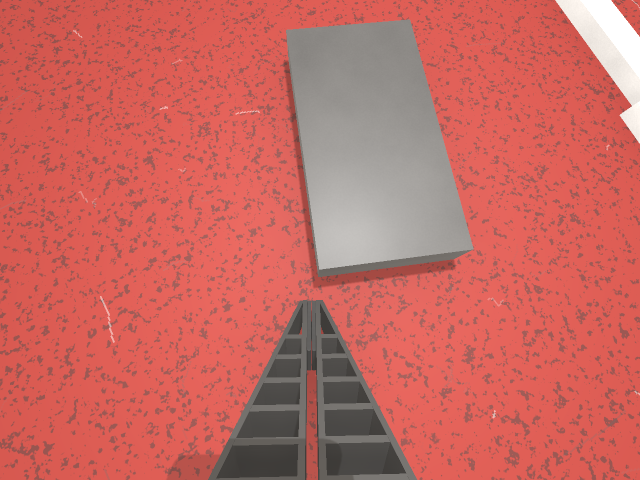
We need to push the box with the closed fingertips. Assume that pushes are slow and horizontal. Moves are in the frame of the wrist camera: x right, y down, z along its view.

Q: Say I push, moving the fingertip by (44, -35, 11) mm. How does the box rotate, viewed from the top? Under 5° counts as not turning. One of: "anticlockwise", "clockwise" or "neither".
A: anticlockwise

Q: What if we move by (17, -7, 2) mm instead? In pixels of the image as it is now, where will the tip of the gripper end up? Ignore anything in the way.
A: (346, 295)
